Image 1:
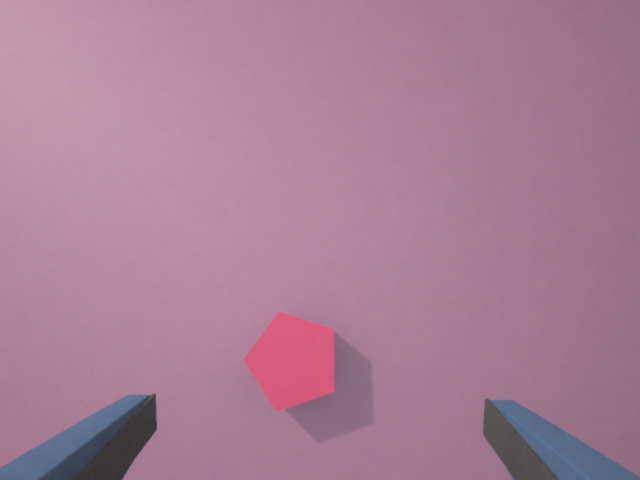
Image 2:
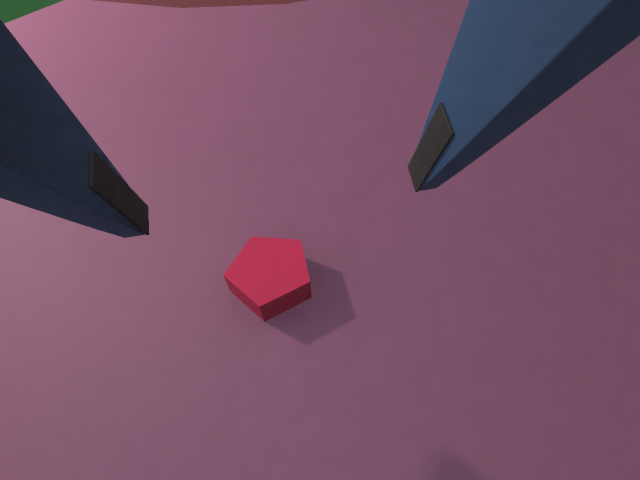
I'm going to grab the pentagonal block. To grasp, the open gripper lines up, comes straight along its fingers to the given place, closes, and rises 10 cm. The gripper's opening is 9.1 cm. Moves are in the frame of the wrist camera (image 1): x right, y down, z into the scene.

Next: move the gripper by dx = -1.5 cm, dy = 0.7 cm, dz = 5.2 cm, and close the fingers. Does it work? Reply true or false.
false
